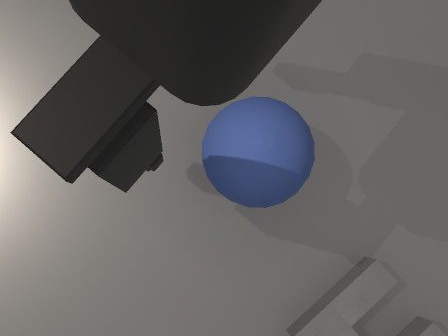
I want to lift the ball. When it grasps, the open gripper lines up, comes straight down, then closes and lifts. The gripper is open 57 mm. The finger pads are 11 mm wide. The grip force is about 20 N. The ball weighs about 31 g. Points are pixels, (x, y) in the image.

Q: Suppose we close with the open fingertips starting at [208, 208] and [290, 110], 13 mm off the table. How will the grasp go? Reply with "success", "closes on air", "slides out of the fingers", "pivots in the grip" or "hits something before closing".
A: success
